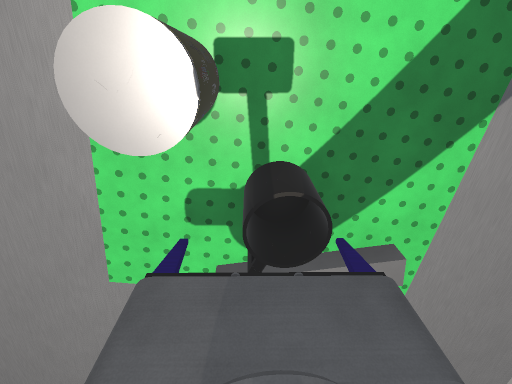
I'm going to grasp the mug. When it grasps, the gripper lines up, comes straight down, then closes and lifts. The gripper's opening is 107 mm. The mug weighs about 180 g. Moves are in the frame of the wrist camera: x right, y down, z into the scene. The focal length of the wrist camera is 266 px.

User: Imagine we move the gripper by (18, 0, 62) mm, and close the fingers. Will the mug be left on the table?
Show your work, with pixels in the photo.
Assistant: Open fingertips: (223, 228) and (334, 228)
Their height above the table: 47 mm
Way in: clear.
The fingers overlap it by 28 mm from their tips.
Width at the pads: 71 mm
Once gripped, the pads press on it about 20° from head-on.
Weight: about 180 g
Center of mass: (278, 212), 9 mm horizontally from the middle of where it's gripped
The pads can hold that.
Answer: No.

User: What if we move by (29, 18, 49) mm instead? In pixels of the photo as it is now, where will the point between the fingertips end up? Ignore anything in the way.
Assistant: (292, 250)

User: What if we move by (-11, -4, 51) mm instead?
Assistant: (249, 226)
